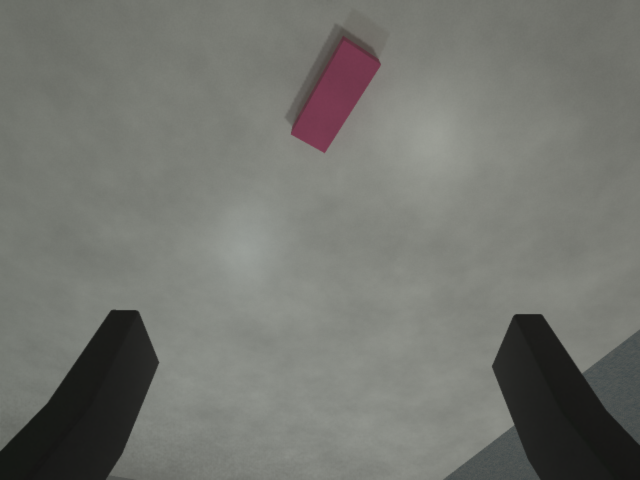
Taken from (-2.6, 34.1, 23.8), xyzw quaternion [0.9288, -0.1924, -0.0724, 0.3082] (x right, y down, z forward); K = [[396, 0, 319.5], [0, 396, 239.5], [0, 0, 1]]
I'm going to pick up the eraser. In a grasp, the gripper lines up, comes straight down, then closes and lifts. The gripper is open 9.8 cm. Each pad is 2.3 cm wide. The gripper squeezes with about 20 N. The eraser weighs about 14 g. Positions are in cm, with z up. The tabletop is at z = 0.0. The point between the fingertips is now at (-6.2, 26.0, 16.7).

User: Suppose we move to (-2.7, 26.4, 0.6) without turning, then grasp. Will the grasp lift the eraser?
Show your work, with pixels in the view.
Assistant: Open fingertips: (292, 95) and (463, 96)
Their height above the table: 0.6 cm
Way in: clear.
The fingers overlap it by 0.7 cm from their tips.
Width at the pads: 2.3 cm
Once gripped, the pads press on it head-on.
Weight: about 14 g
Center of mass: (333, 97), 0.1 cm horizontally from the middle of where it's gripped
The pads can hold that.
Answer: Yes.
